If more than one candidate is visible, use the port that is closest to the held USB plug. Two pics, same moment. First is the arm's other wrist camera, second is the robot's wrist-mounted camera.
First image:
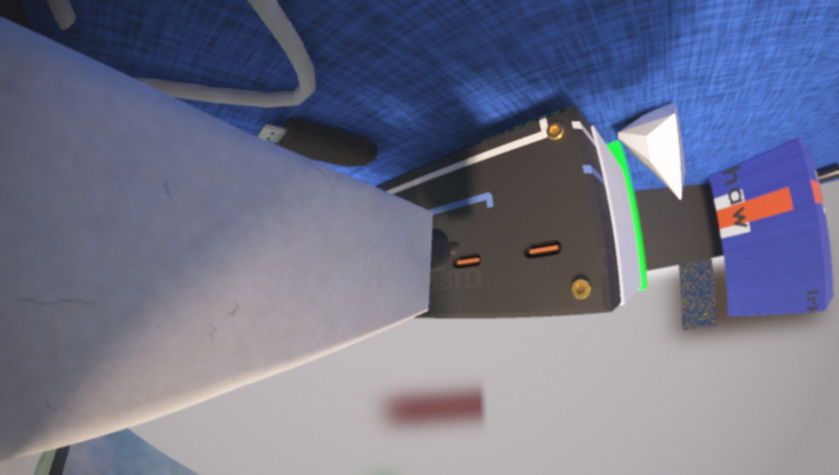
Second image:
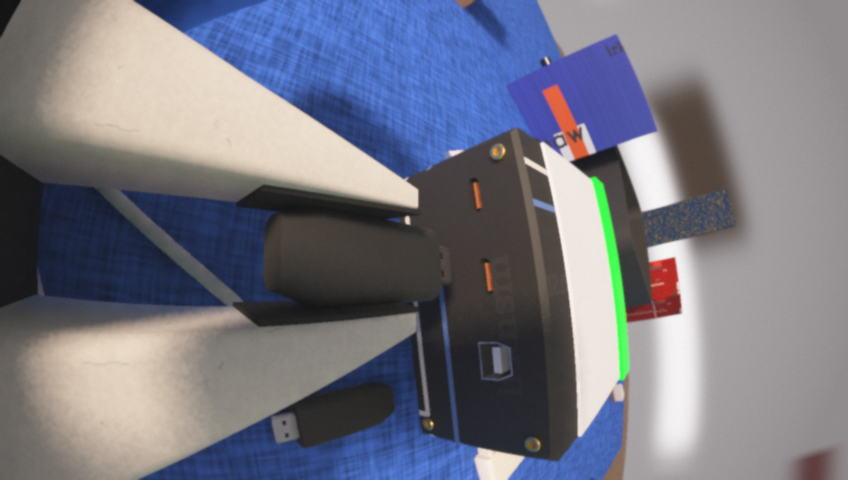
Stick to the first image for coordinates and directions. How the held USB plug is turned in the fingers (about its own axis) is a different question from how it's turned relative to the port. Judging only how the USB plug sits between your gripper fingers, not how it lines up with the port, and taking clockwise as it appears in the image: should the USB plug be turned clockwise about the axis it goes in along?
Yes
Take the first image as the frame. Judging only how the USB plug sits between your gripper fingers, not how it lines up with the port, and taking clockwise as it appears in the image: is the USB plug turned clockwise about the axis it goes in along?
No
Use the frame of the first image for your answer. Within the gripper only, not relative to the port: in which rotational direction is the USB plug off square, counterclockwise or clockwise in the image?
Counterclockwise
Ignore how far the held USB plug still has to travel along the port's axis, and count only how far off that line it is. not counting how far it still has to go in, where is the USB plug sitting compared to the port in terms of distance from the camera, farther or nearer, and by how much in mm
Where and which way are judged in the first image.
nearer, 3 mm
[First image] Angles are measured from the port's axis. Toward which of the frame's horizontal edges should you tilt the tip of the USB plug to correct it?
Toward the bottom edge
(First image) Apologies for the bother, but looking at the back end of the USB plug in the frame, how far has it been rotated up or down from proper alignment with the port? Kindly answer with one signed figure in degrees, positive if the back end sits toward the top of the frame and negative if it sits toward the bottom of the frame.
-6°
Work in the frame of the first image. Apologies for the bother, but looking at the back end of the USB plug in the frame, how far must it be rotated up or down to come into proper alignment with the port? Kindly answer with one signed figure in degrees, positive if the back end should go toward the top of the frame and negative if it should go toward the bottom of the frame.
+6°
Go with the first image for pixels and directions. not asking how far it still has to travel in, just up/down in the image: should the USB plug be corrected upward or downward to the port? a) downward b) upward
a
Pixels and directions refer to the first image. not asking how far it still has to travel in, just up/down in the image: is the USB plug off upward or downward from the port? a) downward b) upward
b
